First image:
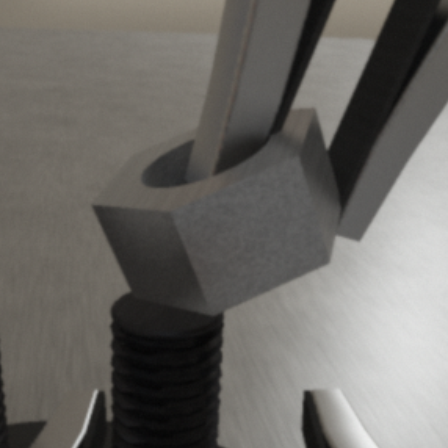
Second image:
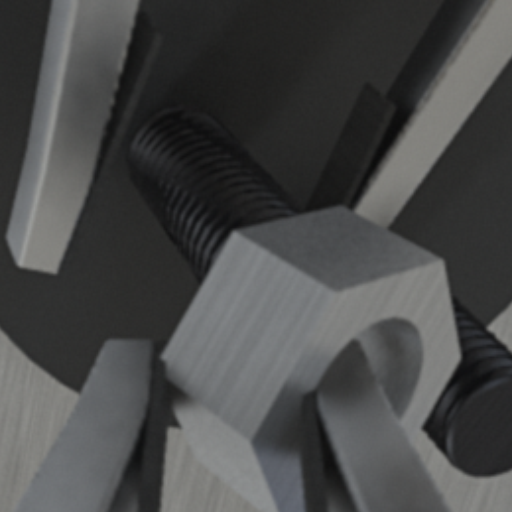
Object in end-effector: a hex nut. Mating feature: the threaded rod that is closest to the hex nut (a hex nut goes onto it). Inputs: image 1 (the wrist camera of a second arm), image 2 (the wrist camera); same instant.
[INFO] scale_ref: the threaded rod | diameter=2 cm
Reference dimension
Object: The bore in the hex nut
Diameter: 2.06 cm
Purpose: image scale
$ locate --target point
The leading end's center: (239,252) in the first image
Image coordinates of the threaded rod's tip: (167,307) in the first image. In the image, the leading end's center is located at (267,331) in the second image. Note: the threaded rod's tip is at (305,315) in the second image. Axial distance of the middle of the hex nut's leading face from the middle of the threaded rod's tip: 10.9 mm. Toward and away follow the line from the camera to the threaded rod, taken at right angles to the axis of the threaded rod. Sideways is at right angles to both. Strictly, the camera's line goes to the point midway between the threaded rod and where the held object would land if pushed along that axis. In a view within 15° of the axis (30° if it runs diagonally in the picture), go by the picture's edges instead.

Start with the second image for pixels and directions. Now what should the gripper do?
Swing the hex nut's tail end 16° left and 16° to the near side, pivoting on its leading end. Shift the hex nut 5 mm right and 10 mm to the far side. Then guide it straight on.

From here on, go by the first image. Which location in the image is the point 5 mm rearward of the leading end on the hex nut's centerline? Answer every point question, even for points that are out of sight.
(229,225)

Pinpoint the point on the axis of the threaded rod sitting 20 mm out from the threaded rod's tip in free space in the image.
(170,191)

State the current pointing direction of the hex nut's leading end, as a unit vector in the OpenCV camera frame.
[0.33, 0.81, 0.48]

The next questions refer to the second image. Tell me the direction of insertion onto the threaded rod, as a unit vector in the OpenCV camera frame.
[-0.34, -0.41, 0.85]

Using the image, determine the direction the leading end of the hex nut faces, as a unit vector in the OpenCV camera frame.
[-0.66, -0.39, 0.64]

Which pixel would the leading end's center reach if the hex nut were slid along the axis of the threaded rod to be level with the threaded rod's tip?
(238,290)

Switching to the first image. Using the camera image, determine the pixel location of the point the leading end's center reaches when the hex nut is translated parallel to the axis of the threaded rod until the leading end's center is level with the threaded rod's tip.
(235,313)

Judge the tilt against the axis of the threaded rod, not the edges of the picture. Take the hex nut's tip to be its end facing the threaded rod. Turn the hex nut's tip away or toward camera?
toward

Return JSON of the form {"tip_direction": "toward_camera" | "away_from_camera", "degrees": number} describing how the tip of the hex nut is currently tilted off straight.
{"tip_direction": "away_from_camera", "degrees": 5}

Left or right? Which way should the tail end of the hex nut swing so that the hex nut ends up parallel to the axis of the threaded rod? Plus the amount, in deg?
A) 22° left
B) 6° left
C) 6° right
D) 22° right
D

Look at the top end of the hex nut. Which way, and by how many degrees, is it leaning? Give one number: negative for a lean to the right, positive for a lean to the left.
+22°
